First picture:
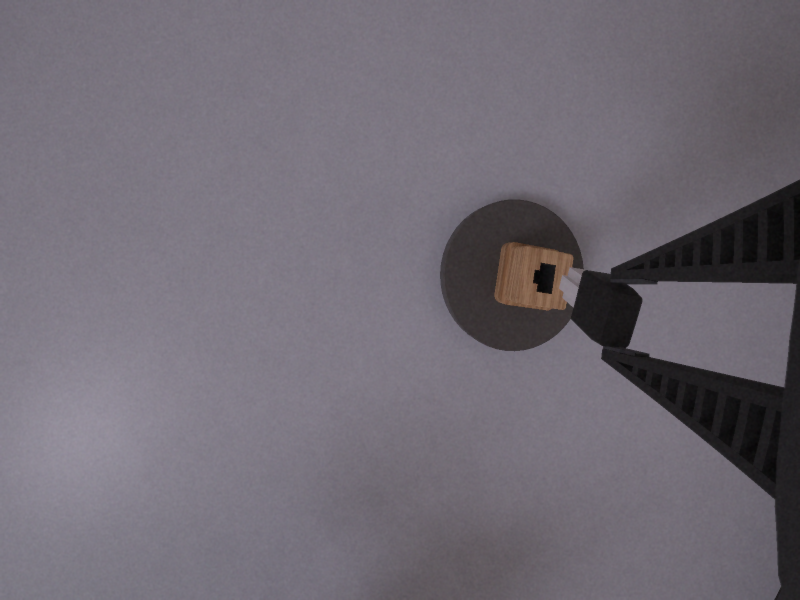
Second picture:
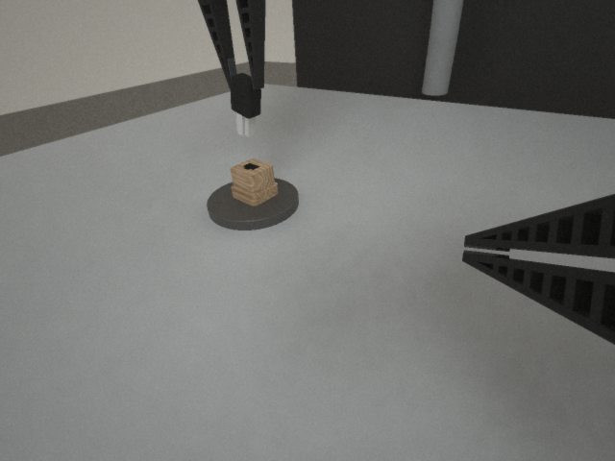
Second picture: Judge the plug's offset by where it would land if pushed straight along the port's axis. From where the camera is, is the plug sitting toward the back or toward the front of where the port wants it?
front

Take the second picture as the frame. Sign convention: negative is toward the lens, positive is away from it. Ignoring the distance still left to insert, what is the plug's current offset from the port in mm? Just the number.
-1.0

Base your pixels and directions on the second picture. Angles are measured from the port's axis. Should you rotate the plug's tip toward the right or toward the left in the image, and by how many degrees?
Toward the right, 8°

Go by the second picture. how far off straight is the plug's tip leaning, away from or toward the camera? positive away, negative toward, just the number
+13°

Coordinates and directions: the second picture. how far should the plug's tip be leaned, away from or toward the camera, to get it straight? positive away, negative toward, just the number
-13°

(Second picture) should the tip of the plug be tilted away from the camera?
no
